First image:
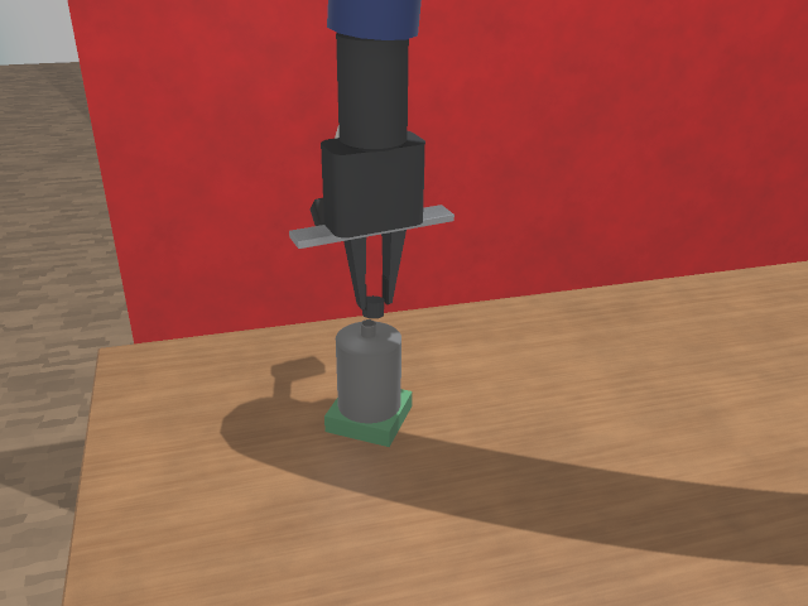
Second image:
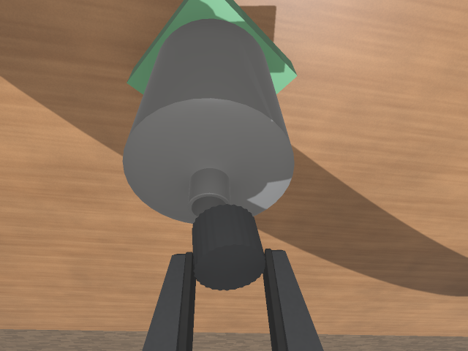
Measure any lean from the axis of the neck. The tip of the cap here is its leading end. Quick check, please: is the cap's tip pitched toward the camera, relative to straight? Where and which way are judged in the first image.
Yes
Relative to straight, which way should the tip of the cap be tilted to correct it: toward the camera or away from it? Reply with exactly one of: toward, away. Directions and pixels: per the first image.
away
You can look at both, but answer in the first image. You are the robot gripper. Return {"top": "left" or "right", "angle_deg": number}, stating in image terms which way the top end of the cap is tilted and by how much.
{"top": "right", "angle_deg": 2.5}
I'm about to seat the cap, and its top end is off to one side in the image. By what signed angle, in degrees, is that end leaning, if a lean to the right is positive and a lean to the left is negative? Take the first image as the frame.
2.5°
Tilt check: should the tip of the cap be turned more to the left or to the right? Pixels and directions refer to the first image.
right
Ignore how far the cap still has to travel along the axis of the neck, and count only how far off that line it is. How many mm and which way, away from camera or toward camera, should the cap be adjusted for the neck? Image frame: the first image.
1.4 mm toward the camera.
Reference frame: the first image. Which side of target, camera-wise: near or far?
Far.
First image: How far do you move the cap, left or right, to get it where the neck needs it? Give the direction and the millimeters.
3.8 mm left
